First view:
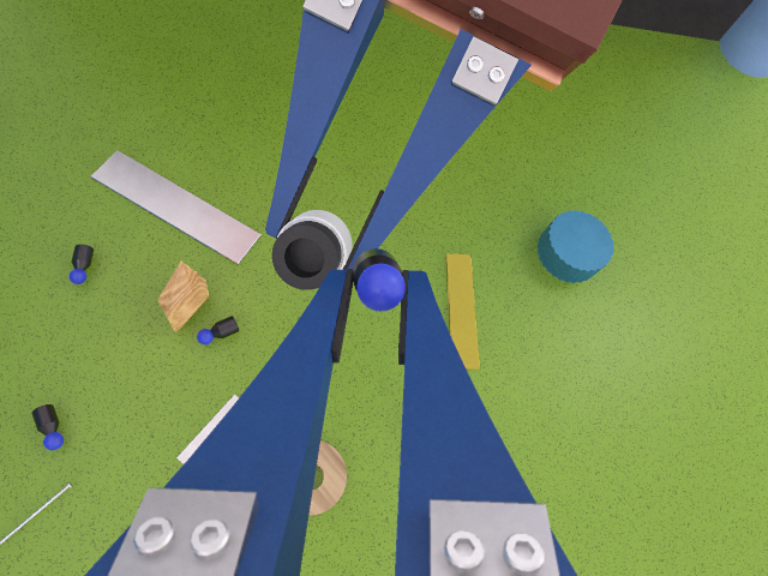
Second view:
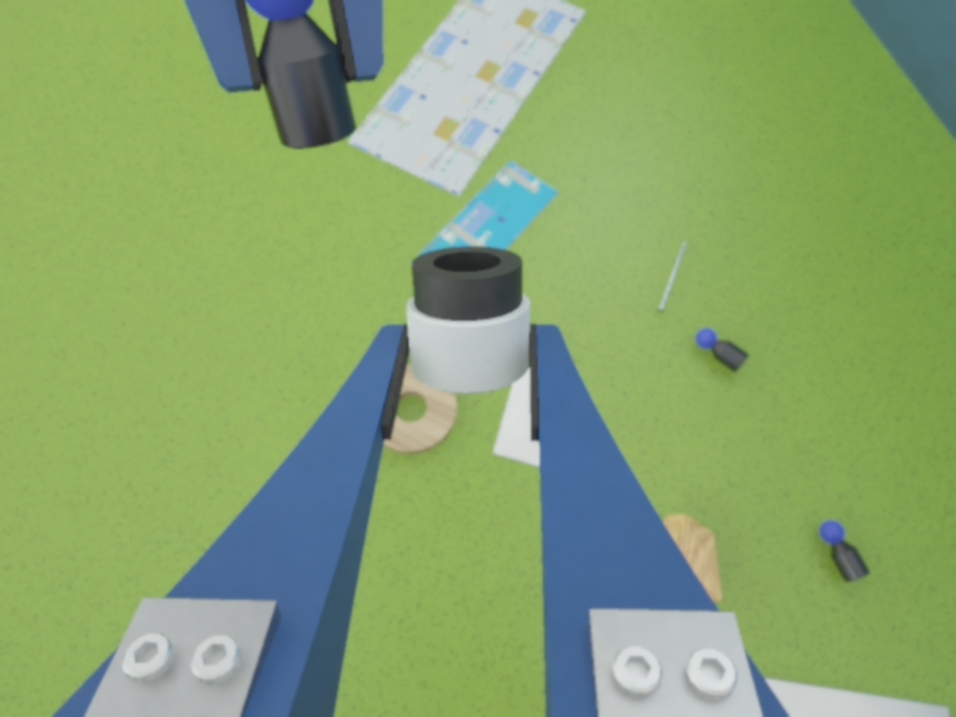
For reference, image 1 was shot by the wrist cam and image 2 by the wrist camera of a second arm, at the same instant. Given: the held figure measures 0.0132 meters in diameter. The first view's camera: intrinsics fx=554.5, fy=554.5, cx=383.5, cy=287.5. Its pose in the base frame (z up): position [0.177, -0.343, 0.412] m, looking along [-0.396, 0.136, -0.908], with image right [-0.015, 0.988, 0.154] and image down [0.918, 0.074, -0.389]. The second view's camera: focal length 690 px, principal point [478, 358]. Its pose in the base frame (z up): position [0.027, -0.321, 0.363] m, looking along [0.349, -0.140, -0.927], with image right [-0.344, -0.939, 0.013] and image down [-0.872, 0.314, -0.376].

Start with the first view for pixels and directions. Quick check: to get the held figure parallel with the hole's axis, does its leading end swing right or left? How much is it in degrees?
Right, 9°
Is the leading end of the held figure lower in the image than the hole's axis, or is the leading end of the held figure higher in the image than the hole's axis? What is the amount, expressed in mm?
Higher, 3.4 mm
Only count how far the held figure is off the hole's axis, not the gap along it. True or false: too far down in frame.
False
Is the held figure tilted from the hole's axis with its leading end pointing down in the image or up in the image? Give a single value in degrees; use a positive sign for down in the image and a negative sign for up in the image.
5
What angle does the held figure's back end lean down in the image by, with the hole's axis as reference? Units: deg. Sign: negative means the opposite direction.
-5
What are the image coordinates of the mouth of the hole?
[304, 258]
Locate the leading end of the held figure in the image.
[375, 271]
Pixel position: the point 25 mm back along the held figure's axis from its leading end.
[381, 288]
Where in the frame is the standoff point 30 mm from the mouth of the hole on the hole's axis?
[280, 283]
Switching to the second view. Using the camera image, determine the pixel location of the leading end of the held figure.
[319, 137]
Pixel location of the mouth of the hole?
[466, 261]
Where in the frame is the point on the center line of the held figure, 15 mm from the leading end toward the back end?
[294, 42]
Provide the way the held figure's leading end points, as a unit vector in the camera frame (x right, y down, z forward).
[0.14, 0.82, 0.55]
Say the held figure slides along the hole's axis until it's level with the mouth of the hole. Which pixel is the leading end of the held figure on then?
[336, 285]
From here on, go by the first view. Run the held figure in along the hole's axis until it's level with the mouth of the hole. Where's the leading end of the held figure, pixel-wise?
[384, 250]
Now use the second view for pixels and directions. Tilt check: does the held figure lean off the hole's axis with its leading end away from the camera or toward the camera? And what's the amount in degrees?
Away, 8°
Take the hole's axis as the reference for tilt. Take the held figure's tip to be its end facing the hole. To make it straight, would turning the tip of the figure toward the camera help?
Yes
